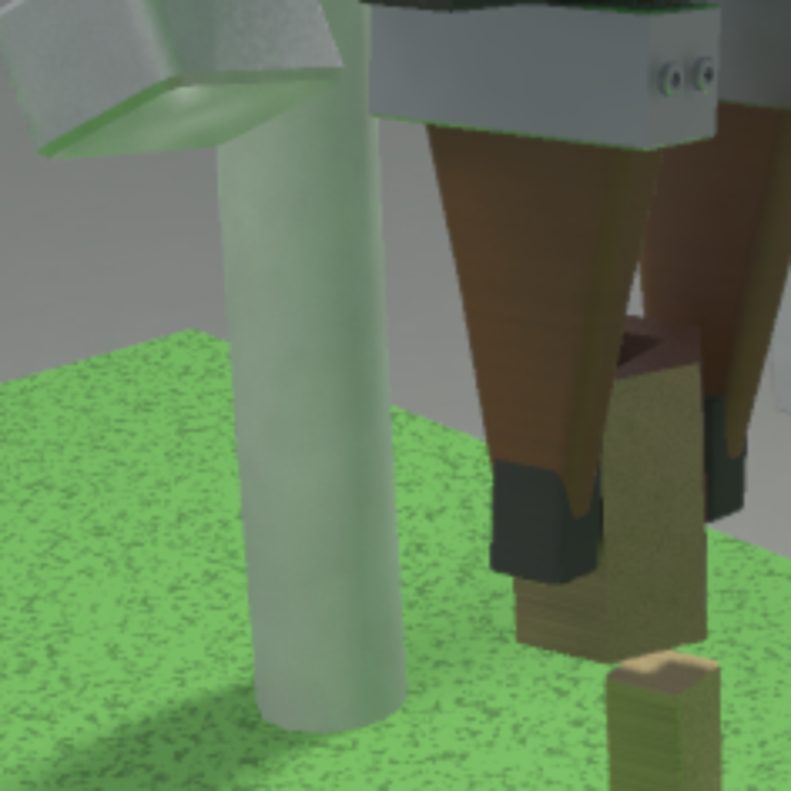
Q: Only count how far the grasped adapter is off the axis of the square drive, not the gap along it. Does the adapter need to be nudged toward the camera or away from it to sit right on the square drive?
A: Away from it
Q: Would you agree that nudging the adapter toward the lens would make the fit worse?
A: Yes
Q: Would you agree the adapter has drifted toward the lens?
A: Yes
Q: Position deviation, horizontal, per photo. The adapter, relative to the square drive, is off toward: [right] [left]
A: Left
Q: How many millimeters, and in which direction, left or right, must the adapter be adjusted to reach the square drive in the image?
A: 6.7 mm, right
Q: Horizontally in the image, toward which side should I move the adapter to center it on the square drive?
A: The right.
